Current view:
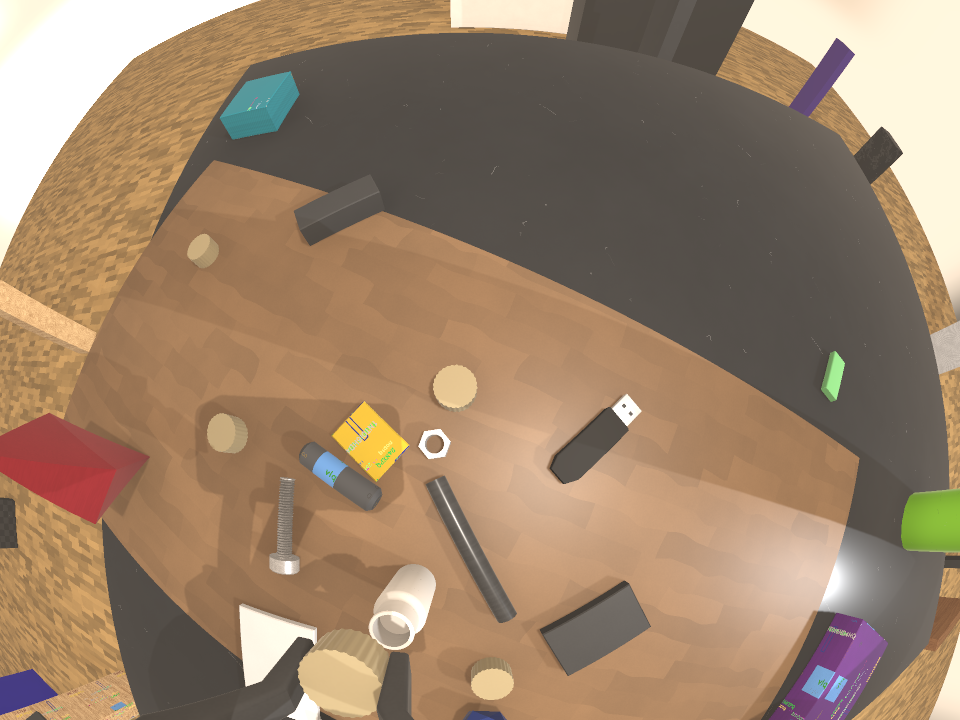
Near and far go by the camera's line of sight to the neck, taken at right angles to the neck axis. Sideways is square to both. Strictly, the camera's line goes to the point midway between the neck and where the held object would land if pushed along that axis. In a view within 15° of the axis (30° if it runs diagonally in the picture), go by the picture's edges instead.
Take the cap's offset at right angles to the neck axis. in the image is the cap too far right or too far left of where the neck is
too far left
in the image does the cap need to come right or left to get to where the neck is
right
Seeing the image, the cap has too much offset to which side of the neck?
The left
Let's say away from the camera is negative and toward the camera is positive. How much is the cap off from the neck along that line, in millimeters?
+3.7 mm
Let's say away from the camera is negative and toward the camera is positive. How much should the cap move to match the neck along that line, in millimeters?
-3.7 mm
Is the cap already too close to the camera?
Yes
